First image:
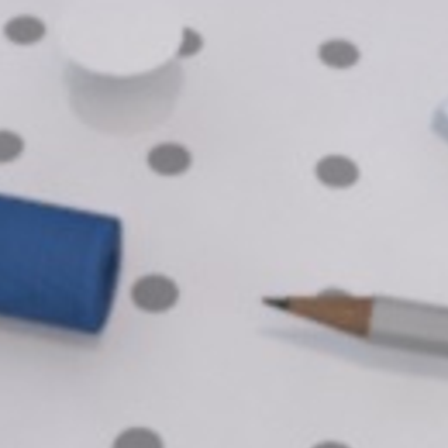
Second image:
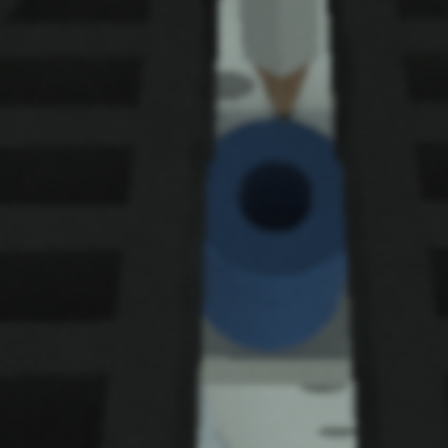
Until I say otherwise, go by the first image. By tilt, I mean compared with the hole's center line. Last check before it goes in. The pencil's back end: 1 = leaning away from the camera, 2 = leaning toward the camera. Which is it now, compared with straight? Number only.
1

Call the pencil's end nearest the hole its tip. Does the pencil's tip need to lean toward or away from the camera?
It needs to lean away from the camera.

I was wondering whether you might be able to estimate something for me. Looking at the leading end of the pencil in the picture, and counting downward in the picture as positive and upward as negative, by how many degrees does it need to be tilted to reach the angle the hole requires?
-2°

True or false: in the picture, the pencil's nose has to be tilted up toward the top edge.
True

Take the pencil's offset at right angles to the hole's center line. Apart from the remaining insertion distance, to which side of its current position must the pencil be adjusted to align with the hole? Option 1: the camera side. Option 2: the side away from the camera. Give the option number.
2

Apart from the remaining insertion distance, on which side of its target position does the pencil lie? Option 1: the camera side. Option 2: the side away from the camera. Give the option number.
1

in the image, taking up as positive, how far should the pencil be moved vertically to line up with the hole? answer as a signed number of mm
-1 mm
